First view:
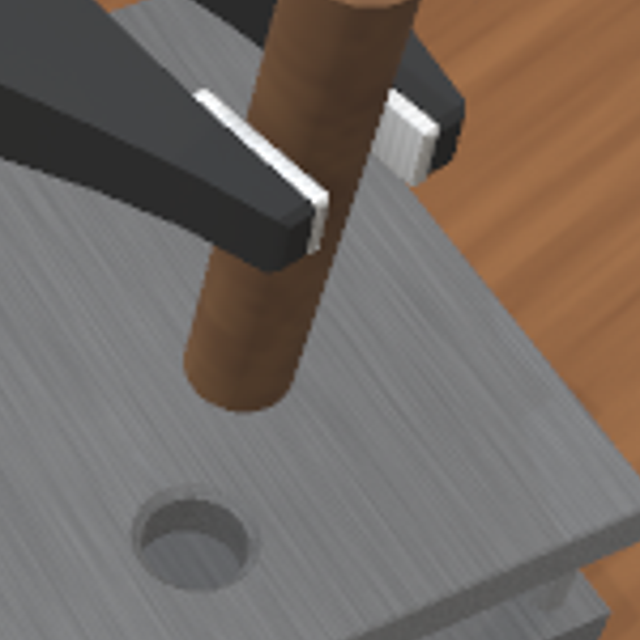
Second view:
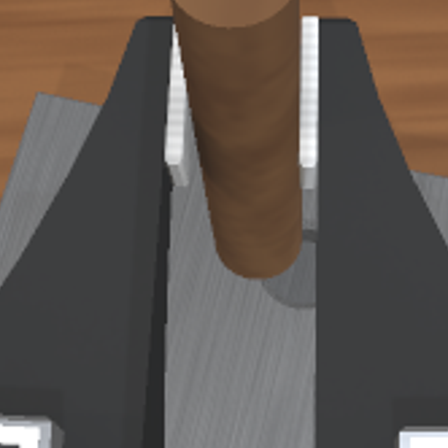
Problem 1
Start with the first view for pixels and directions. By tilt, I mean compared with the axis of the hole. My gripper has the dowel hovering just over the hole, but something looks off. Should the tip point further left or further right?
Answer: Further right.
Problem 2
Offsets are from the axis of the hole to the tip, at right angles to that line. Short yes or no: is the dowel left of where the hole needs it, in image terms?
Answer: No
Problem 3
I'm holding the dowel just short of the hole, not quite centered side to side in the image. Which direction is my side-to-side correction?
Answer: Leftward.
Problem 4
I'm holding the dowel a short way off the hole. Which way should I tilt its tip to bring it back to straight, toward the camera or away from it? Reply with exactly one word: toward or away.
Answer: toward
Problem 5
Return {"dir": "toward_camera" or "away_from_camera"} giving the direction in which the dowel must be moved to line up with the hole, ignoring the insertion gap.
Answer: {"dir": "toward_camera"}
